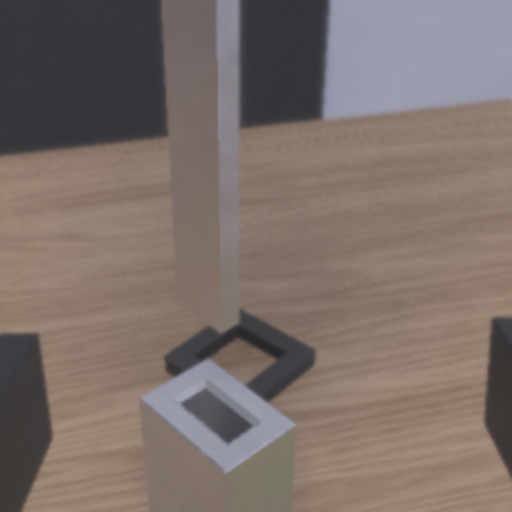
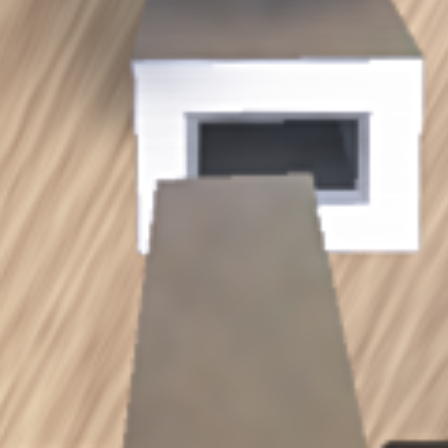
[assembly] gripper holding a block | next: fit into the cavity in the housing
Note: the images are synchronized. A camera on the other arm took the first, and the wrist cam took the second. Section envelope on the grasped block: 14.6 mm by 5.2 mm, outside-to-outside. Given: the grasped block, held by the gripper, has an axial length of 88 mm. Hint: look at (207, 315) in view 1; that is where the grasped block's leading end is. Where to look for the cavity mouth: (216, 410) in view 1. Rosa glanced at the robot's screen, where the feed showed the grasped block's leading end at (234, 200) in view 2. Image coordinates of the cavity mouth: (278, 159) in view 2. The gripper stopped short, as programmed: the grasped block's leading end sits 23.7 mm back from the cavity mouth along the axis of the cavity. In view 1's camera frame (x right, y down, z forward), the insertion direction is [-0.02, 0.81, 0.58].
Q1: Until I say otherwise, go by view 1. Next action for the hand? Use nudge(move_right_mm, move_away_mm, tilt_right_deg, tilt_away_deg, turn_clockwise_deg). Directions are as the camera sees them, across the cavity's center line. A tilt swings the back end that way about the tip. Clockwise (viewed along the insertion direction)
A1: nudge(1.4, -5.1, 0, 0, 1)
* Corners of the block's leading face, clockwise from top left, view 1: (181, 305), (194, 298), (233, 325), (221, 332)
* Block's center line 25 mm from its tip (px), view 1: (204, 217)
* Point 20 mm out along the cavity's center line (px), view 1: (214, 343)
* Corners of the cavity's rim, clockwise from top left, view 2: (197, 124), (359, 122), (358, 193), (198, 195)
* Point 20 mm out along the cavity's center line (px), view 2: (284, 211)
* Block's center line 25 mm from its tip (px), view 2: (237, 285)
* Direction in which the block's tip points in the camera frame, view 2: [-0.02, -0.36, 0.93]
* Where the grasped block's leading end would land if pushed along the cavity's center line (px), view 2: (232, 140)
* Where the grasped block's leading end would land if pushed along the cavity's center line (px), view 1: (209, 395)
